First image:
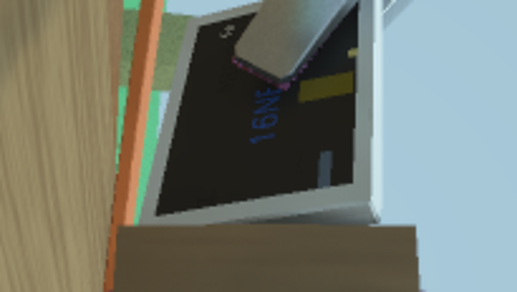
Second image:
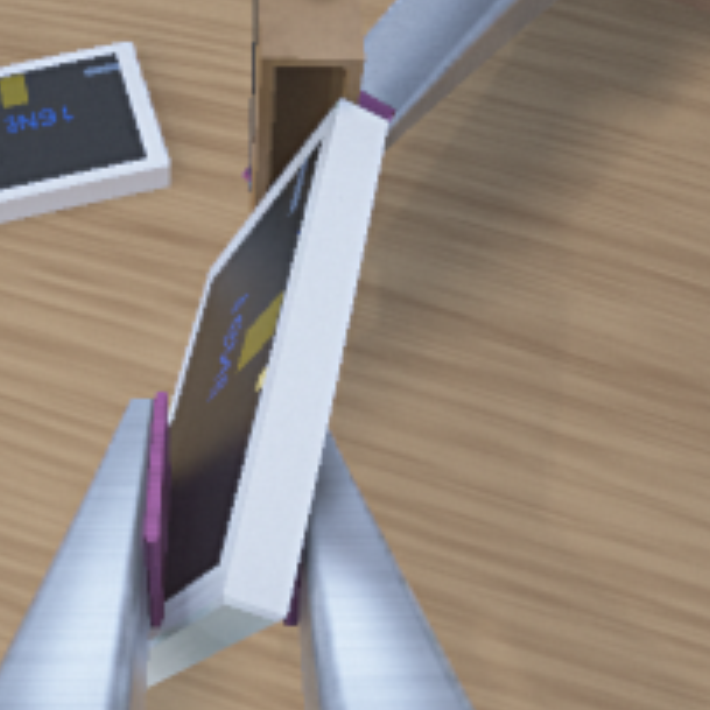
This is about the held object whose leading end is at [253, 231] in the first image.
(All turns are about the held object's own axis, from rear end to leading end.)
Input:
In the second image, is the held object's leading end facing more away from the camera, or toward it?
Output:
Away
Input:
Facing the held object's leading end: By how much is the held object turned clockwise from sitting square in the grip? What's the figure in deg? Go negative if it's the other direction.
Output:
-22
